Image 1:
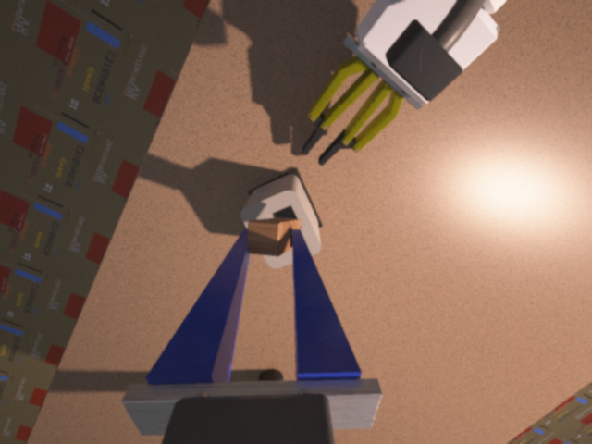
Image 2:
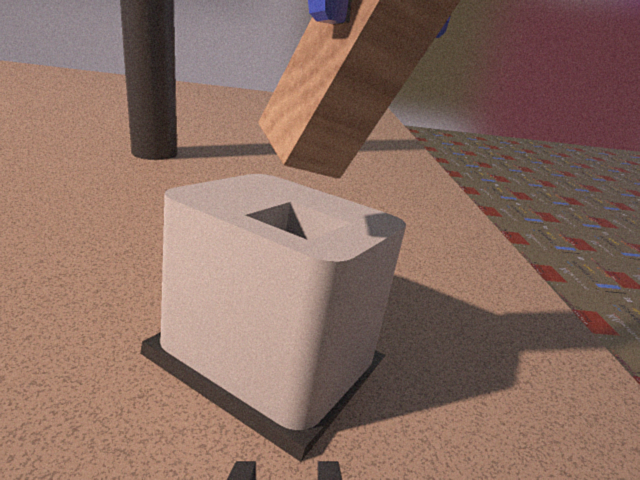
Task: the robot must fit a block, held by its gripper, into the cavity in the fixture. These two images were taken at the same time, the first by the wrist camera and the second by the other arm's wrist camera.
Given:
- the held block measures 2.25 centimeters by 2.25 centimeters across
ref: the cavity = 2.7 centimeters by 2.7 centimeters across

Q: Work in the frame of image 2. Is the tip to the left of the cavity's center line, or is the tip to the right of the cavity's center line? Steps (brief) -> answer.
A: Tip at [298, 152], cavity at [298, 219]
Gap along the axis ≈ 23.9 mm
Pushed straight in, it lands at [288, 221]
Its miss has a component of 10.1 px left
Scale that way ≈ 2.88 px/mm
Offset = 10.1 / 2.88 = 3.5 mm
So: Left
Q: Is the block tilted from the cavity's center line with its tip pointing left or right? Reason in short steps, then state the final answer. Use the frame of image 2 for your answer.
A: Tip at [298, 152]
30 mm back along its center line: [347, 68]
If it were straight, that would be at [312, 52]
The difference has a component of 37.1 px right
At about 3.42 px/mm, that's 37.1 / 3.42 = 10.8 mm
Its rear end leans asin(10.8 / 30) = 21° that way, so its tip points left
So: Left
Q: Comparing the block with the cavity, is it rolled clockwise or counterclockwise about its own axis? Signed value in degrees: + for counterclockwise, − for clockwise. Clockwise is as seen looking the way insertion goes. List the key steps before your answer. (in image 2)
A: Across its tip, its midline runs from [271, 145] to [322, 159]
Matched to the cavity, that would run from [279, 154] to [314, 151]
So it's rolled about 25° clockwise
So: -25
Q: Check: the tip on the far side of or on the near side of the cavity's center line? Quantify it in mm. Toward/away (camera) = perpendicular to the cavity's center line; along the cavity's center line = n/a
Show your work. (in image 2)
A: Image 2: tip at [298, 152], cavity at [298, 219]
Image 1: tip at [288, 230], cavity at [284, 221]
Let g be the gap along the axis, d the offset away from image 2's camera, and s the offset to the right in image 2
s ≈ -3.5 mm
In image 2 it looks 21.0 mm out along the axis: 0.94 g + 0.34 d = 21.0
In image 1 it looks 7.5 mm out along the axis: 0.41 g + 0.83 d - 0.37 s = 7.5
Solving: g = 23.9 mm, d = -4.3 mm
So: Near side, 4.3 mm
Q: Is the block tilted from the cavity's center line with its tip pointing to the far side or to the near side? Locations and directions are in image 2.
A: Far side
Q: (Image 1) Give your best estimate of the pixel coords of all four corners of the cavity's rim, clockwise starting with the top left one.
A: [266, 215], [291, 205], [302, 228], [278, 237]
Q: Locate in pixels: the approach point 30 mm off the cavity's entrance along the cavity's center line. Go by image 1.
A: [282, 235]
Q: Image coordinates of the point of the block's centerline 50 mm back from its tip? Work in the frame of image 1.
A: [271, 235]
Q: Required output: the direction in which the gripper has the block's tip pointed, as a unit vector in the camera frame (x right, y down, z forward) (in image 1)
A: [0.22, -0.04, 0.97]
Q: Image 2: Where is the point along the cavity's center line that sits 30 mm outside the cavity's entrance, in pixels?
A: [311, 133]
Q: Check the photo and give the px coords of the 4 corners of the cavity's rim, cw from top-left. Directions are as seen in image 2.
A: [244, 215], [290, 201], [350, 222], [309, 240]
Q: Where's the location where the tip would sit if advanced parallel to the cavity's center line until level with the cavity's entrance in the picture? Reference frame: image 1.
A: [289, 220]
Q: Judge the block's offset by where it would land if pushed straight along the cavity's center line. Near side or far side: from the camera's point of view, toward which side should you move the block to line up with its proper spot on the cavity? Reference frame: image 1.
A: Far side
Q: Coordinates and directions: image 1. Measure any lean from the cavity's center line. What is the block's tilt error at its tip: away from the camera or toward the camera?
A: The tip is off by 20° away from the camera.
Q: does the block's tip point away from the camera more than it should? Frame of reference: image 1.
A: yes
